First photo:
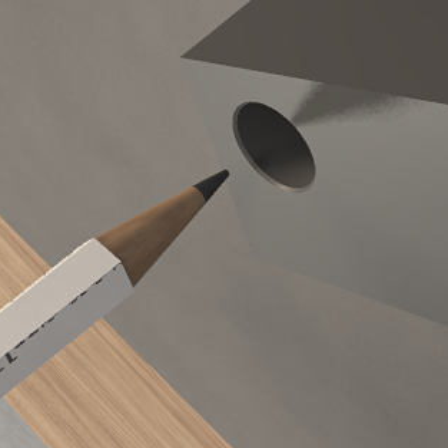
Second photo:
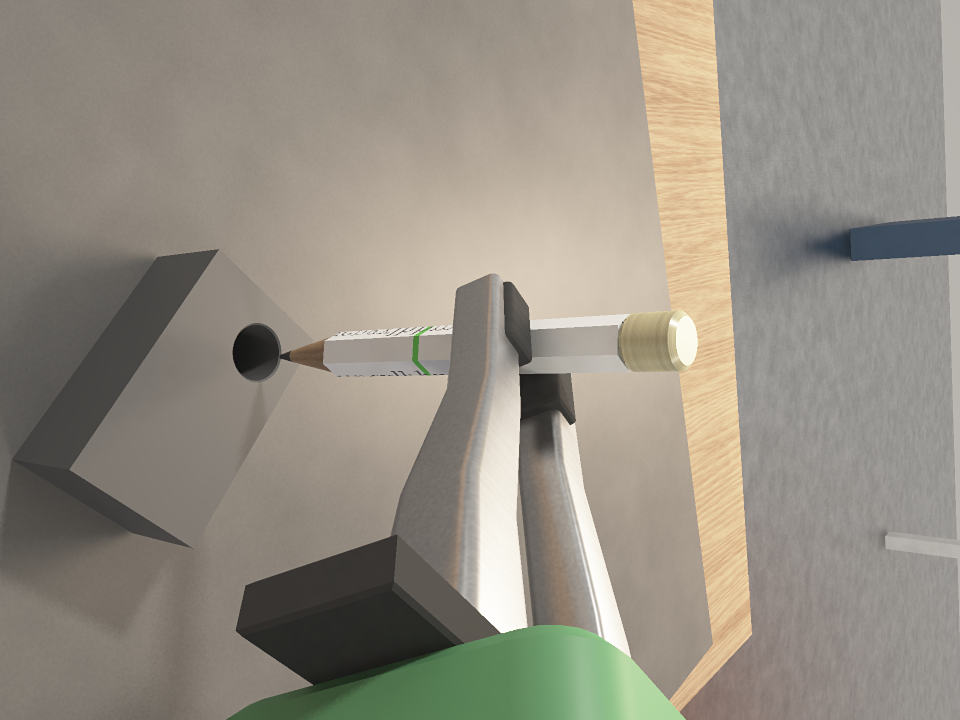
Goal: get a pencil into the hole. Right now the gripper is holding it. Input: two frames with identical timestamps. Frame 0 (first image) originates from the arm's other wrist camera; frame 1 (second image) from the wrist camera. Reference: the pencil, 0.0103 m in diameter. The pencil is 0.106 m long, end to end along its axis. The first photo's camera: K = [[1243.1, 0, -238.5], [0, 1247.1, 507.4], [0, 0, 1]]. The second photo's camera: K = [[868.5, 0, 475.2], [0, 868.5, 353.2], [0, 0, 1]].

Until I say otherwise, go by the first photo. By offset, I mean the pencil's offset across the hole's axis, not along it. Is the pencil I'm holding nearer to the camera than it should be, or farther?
It's nearer than it should be.

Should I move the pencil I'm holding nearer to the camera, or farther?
I should move it farther.

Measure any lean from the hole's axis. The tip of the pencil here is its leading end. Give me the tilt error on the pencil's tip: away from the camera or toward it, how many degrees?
Toward the camera, 2°

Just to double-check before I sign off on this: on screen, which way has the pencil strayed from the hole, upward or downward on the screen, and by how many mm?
Upward, 1.4 mm
